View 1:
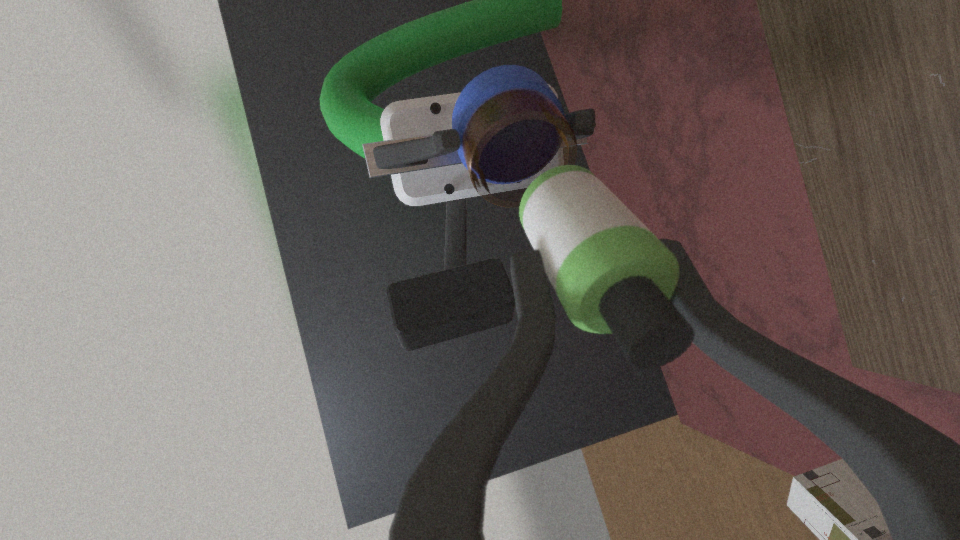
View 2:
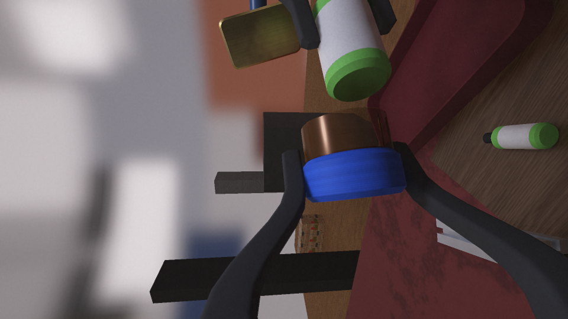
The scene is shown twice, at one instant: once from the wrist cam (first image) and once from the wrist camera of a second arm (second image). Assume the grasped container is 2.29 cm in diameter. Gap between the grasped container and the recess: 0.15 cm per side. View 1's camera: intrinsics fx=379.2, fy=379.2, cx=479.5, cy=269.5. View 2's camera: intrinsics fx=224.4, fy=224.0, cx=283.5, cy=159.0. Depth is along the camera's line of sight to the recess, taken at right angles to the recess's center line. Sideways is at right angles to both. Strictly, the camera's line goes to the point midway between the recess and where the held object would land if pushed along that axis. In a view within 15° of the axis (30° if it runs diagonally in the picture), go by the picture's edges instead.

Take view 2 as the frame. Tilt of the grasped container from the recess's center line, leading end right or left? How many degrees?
Right, 3 deg

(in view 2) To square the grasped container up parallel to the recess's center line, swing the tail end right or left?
Right

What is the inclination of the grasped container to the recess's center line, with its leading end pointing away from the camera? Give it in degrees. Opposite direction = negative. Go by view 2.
-10

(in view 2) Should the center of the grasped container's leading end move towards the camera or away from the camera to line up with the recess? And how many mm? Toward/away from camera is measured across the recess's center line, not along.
Away, 3.1 mm

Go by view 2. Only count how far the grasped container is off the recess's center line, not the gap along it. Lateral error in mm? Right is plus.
8.4 mm

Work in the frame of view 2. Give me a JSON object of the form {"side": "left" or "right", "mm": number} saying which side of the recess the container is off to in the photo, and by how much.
{"side": "right", "mm": 8.4}
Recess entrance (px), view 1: (524,164)
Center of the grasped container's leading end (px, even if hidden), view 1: (558,202)
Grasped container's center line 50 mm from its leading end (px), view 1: (656,339)
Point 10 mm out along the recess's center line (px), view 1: (533,185)
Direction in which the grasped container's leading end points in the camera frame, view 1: [-0.17, -0.60, 0.78]
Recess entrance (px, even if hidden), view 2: (341,123)
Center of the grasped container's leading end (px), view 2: (359,86)
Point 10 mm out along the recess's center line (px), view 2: (337,99)
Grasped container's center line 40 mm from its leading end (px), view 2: (337,8)
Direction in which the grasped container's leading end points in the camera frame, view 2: [0.12, 0.93, -0.35]
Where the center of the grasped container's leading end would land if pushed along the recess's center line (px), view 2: (365,116)
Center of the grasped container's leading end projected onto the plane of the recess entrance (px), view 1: (545,178)

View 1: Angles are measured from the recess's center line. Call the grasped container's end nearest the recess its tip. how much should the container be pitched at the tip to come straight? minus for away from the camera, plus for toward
+9°
